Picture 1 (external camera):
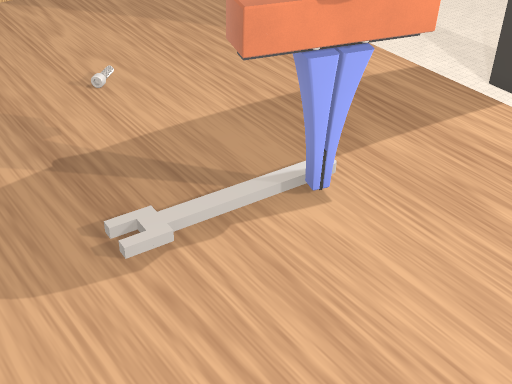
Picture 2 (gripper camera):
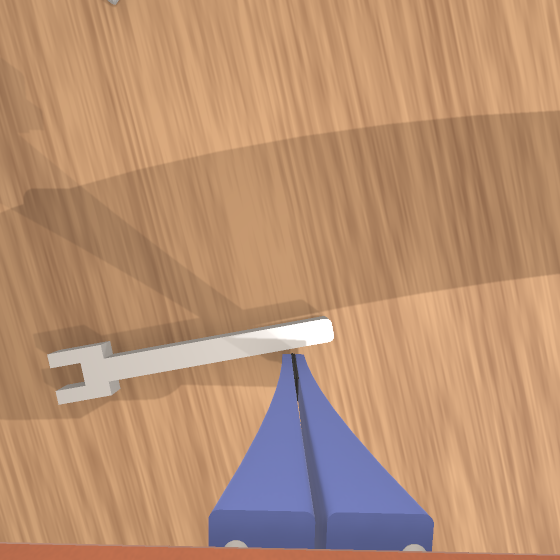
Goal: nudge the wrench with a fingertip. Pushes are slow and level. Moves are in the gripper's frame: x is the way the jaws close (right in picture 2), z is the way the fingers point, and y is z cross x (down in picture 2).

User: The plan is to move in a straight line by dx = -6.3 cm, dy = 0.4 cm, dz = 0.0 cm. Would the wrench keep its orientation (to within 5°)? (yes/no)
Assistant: yes

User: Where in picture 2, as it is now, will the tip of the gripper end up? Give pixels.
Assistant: (196, 366)
